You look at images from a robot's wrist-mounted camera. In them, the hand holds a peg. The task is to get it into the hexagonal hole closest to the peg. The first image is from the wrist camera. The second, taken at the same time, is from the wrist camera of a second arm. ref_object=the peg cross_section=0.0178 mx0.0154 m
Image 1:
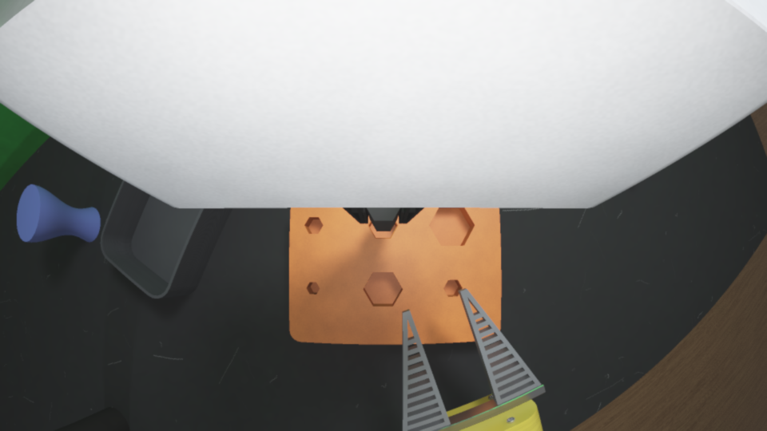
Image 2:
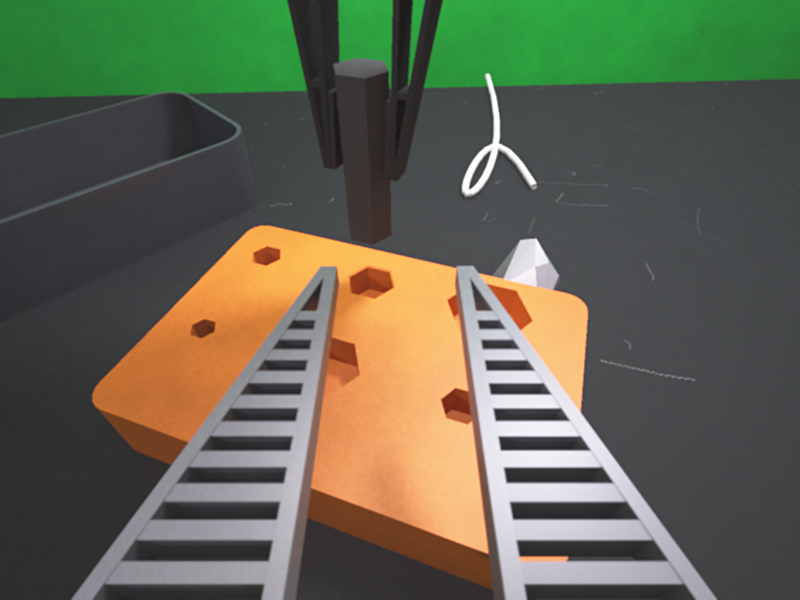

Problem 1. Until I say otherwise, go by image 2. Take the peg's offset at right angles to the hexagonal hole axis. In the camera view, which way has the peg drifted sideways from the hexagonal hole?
To the right
